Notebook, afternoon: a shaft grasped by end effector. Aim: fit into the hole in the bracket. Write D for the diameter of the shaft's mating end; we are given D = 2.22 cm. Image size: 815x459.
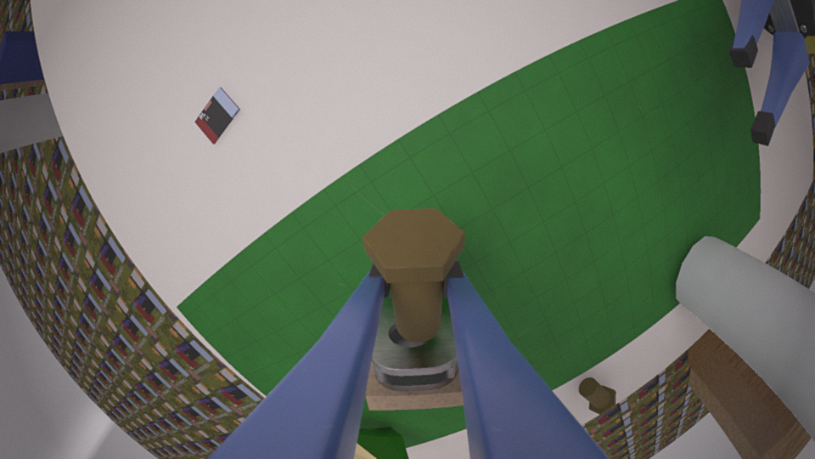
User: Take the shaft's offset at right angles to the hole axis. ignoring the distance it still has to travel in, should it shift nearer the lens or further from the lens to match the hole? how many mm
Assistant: further from the lens, 2.7 mm

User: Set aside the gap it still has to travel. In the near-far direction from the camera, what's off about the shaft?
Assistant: It's too near the camera.

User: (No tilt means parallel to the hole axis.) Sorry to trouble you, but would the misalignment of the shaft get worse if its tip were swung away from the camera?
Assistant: Yes

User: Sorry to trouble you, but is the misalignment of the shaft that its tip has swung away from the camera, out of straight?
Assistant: Yes
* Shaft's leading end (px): [418, 323]
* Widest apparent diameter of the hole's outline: 45 px
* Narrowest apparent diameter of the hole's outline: 29 px
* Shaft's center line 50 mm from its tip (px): [414, 249]
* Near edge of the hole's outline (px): [411, 347]
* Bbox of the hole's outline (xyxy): [388, 318, 433, 347]
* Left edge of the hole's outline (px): [388, 333]
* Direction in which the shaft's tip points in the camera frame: [0.06, 0.78, 0.62]
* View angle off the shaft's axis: 34 degrees
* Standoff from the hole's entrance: 7.8 mm
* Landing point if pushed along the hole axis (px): [419, 334]
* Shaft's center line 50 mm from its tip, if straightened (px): [413, 229]
